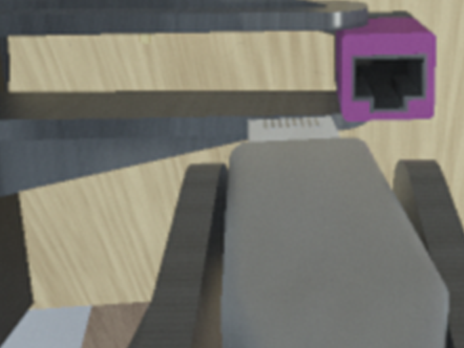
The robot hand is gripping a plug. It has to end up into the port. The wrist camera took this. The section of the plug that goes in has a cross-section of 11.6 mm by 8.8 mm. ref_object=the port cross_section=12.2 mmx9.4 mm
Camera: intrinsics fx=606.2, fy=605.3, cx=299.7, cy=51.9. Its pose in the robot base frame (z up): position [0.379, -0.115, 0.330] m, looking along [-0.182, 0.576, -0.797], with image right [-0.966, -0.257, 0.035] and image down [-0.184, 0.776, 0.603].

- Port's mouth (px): [389, 77]
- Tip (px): [290, 140]
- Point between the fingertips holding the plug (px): [311, 190]
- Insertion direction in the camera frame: [-0.01, -0.22, 0.98]
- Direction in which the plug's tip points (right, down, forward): [-0.10, -0.22, 0.97]
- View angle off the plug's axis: 21°
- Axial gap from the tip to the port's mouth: 23.5 mm
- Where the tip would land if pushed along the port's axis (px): [290, 92]
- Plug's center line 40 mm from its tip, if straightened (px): [286, 328]
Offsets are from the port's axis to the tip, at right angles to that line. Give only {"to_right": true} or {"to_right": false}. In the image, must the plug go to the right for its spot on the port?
{"to_right": true}
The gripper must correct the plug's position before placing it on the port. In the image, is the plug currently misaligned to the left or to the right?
To the left
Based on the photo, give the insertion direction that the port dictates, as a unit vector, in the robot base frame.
[-0.13, 0.39, -0.91]
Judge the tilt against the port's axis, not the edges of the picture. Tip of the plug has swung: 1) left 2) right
1
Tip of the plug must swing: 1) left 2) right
2
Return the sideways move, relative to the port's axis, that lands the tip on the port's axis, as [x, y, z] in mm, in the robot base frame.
[-16.4, -6.8, -0.6]
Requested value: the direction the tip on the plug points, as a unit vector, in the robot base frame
[-0.04, 0.41, -0.91]
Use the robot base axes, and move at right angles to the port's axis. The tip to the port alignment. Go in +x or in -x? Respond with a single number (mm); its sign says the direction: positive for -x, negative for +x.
16.4
